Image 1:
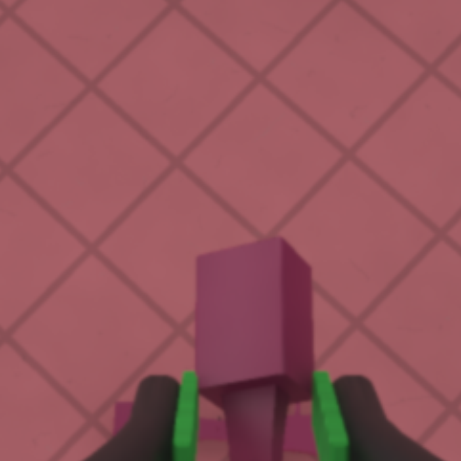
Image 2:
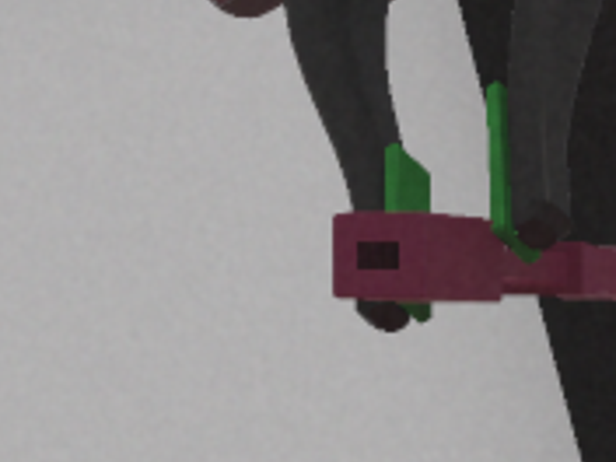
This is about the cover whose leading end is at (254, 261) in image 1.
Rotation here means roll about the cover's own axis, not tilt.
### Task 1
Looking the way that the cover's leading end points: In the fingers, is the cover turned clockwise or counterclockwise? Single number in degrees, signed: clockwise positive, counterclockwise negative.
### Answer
-27

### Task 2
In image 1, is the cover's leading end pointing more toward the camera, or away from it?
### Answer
away
